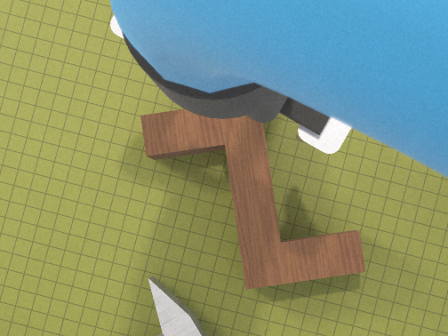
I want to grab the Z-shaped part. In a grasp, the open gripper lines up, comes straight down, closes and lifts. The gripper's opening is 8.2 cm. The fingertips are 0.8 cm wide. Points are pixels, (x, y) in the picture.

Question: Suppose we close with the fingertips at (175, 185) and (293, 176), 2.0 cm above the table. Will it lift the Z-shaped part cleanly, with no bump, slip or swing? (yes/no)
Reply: yes
